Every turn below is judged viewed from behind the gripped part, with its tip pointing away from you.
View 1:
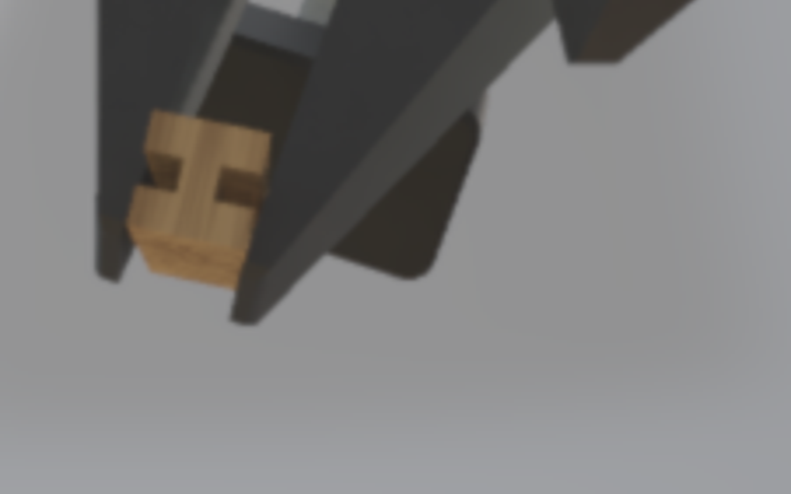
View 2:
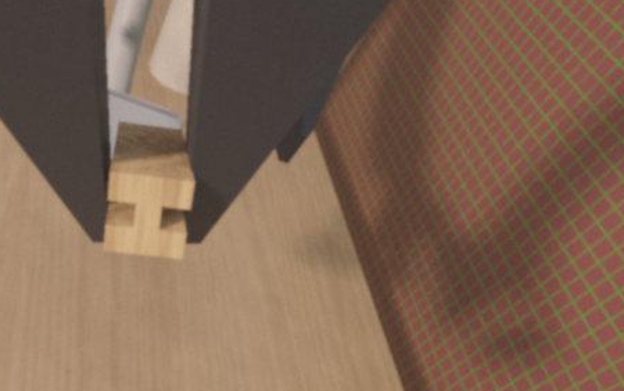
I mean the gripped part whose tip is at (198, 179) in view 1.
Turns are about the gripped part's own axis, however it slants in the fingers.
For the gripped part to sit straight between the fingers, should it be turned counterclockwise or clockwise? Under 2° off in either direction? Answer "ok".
counterclockwise
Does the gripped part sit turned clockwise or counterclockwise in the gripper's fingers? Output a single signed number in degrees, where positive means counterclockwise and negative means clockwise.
-6
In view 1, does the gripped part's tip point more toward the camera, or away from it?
toward
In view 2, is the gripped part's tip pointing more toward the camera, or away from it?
away
